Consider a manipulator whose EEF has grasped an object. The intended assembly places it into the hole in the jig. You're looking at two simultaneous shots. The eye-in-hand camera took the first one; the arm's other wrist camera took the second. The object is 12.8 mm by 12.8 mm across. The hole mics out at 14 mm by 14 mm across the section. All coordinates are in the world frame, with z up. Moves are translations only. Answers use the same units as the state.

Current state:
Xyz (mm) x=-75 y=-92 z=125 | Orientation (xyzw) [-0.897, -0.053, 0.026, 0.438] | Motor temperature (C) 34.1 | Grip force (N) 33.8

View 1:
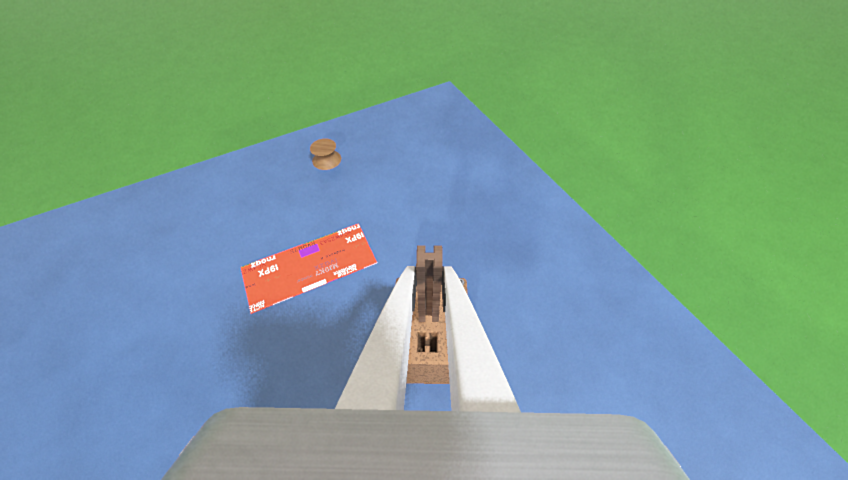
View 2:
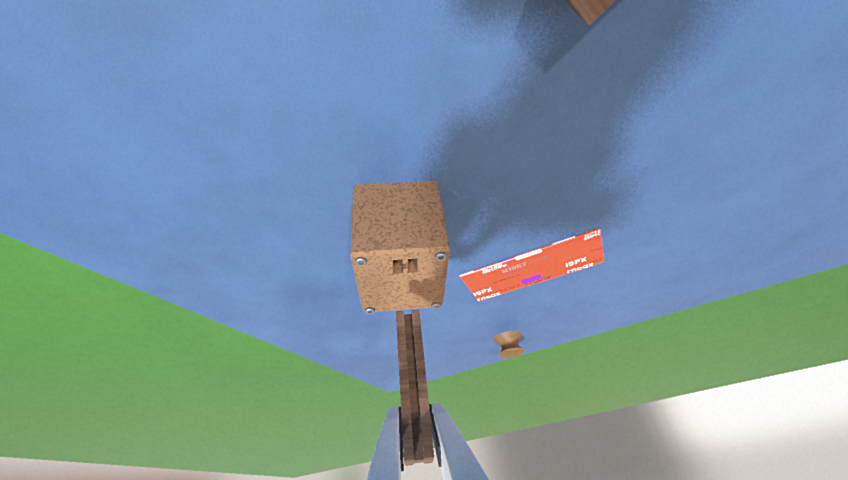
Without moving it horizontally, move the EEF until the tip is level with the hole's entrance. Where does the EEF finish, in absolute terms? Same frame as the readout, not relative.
x=-75 y=-92 z=100
